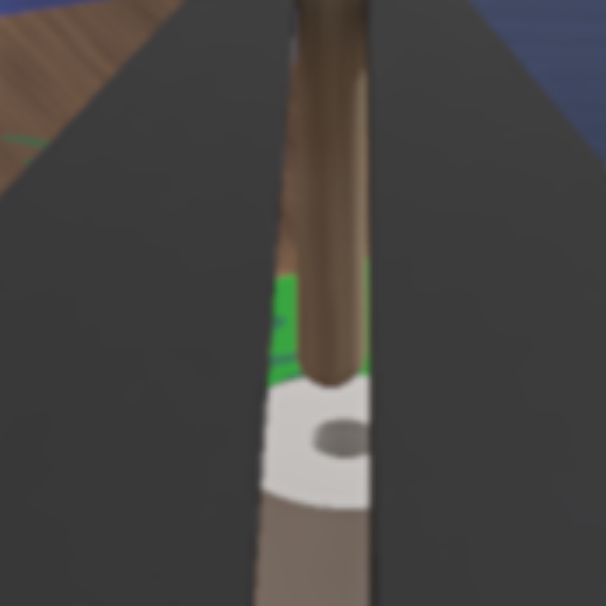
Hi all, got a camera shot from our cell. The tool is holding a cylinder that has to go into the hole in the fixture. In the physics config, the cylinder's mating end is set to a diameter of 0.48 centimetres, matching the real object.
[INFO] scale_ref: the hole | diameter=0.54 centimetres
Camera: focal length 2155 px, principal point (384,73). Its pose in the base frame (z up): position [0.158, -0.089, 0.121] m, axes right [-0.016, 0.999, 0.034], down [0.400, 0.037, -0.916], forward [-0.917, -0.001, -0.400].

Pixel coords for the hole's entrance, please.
(344,438)

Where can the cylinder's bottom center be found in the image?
(330,384)

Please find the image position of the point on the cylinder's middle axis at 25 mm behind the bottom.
(331,44)

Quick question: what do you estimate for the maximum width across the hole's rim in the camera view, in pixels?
72 px

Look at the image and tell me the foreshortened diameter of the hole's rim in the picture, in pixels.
40 px

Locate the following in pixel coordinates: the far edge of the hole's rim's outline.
(345,418)

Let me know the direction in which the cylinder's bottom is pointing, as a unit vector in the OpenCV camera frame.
[-0.01, 0.95, 0.31]

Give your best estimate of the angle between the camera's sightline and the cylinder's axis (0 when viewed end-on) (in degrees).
64°

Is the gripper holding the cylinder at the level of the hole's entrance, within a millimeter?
no

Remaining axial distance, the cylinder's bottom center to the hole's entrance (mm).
8.4 mm

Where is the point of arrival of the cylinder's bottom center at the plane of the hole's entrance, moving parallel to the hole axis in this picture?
(328,485)

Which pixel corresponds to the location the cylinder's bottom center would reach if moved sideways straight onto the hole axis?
(347,340)

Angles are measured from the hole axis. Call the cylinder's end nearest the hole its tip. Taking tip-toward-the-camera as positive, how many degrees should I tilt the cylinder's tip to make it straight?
-6 degrees

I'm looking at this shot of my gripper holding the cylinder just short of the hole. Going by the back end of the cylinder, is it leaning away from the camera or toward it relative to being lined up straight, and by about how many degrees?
Away from the camera, 6°

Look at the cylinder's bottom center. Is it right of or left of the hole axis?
left

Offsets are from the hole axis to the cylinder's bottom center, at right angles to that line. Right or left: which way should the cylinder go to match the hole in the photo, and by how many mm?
Right, 1.1 mm

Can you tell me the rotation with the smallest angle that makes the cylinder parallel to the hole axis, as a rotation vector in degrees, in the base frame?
[-1, 6, 0]

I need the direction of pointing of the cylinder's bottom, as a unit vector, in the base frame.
[0.10, 0.03, -0.99]

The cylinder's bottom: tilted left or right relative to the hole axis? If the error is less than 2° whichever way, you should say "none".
none

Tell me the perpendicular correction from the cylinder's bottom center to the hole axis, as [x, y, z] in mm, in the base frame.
[-6.2, 1.0, 0.0]

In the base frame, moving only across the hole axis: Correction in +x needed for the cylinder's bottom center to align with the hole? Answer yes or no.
no

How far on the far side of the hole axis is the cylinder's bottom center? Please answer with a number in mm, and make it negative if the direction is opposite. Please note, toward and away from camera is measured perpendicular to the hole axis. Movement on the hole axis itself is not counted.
-6.1

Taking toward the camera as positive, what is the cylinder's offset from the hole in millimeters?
6.1 mm

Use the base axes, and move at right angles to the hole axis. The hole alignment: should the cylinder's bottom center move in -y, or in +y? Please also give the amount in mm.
+y, 1.0 mm
